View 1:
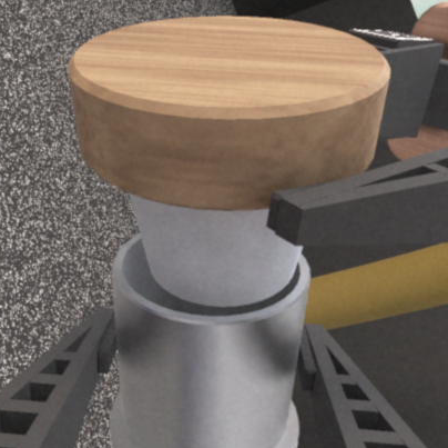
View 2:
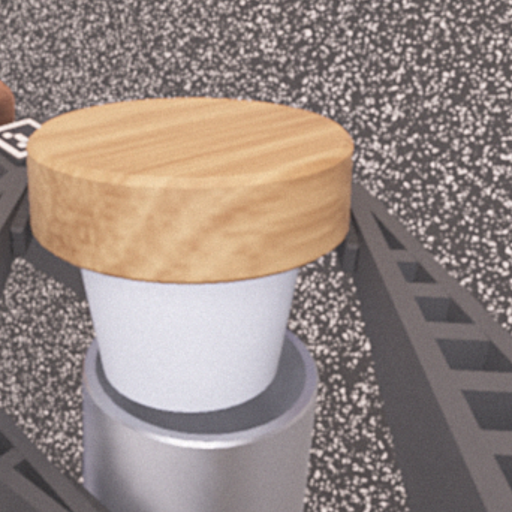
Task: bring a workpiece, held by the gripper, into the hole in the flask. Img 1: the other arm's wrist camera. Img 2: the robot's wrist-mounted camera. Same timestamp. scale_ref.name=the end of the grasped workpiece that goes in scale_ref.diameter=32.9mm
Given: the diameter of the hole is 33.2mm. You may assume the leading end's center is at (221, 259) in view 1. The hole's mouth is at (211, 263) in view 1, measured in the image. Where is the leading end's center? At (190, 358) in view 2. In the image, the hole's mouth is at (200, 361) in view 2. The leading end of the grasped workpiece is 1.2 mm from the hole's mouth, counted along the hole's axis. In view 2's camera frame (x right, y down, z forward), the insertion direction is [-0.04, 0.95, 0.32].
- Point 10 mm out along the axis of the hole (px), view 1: (213, 214)
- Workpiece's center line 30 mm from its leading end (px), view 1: (226, 98)
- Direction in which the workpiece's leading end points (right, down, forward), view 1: [0.00, 0.79, 0.61]
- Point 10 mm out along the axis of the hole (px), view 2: (203, 306)
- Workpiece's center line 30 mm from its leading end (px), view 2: (190, 175)
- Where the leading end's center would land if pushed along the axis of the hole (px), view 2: (190, 365)
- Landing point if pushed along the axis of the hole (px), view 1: (221, 265)
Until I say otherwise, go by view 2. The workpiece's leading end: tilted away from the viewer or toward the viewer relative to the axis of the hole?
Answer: Toward
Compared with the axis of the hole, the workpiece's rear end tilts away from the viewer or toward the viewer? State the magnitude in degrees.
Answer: Away, 4 deg
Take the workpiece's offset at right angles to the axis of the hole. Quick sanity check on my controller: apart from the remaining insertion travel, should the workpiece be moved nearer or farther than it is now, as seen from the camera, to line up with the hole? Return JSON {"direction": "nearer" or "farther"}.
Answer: {"direction": "farther"}
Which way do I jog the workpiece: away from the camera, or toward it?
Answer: away
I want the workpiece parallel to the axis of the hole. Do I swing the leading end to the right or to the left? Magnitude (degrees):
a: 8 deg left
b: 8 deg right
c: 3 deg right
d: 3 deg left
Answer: d
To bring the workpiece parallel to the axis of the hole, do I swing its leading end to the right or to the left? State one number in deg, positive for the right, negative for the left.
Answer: -3
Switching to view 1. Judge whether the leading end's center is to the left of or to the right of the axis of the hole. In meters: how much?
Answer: Right, 0.002 m
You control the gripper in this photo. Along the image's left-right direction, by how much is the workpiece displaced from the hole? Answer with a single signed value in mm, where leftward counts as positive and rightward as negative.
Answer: -2 mm
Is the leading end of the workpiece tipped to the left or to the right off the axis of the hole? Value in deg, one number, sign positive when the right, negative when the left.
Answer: 1
